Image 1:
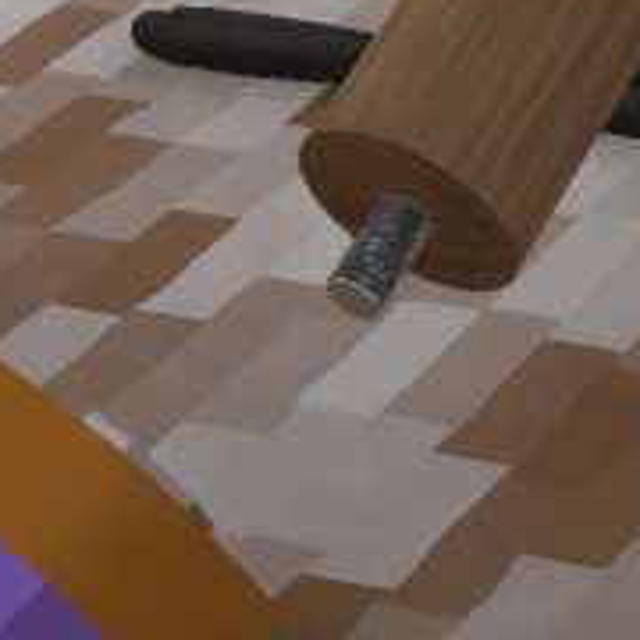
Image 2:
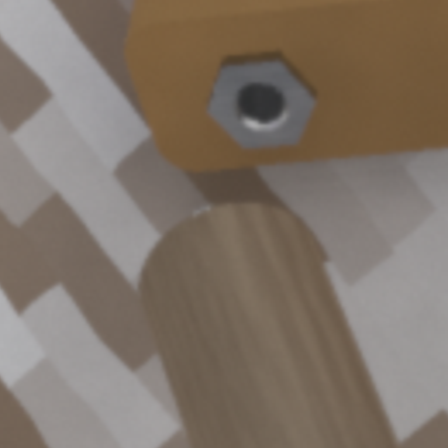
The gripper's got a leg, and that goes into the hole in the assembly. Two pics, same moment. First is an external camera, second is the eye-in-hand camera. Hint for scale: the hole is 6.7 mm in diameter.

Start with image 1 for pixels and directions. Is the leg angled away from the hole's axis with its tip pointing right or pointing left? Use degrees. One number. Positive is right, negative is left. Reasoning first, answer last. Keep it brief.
Tip at (352, 300)
30 mm back along its center line: (503, 60)
If it were straight, that would be at (570, 74)
The difference has a component of 57.5 px left
At about 10.57 px/mm, that's 57.5 / 10.57 = 5.4 mm
Its tail end leans asin(5.4 / 30) = 10° that way, so its tip points right
Answer: 10
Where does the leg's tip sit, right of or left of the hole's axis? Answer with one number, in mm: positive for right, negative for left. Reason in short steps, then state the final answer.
Tip at (352, 300), hole at (154, 468)
Gap along the axis ≈ 23.5 mm
Pushed straight in, it lands at (176, 483)
Its miss has a component of 25.7 px right
Scale that way ≈ 10.89 px/mm
Offset = 25.7 / 10.89 = 2.4 mm
Answer: 2.4
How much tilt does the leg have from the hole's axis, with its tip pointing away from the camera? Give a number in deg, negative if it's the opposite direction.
-17
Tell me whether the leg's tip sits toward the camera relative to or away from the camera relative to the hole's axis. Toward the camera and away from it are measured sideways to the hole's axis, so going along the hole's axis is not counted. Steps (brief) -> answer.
Image 1: tip at (352, 300), hole at (154, 468)
Image 2: tip at (208, 222), hole at (261, 106)
Let g be the gap along the axis, d the offset away from image 1's camera, and s the offset to the right in image 1
s ≈ 2.4 mm
In image 1 it looks 23.9 mm out along the axis: 1.0 g - 0.08 d = 23.9
In image 2 it looks -5.4 mm across the axis (right is positive): 0.94 d - 0.33 s = -5.4
Solving: g = 23.5 mm, d = -4.9 mm
Answer: toward
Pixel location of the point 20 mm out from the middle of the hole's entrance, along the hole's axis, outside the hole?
(302, 315)
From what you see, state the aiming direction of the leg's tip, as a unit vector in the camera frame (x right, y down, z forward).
[-0.43, 0.79, -0.44]
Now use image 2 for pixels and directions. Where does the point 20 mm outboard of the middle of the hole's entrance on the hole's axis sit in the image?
(251, 206)
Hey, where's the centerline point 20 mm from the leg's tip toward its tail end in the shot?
(249, 329)
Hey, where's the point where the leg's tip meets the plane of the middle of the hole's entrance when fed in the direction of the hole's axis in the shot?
(222, 104)
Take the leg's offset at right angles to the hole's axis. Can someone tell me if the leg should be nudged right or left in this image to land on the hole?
It should be nudged right.
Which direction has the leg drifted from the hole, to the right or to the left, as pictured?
It has drifted to the left.
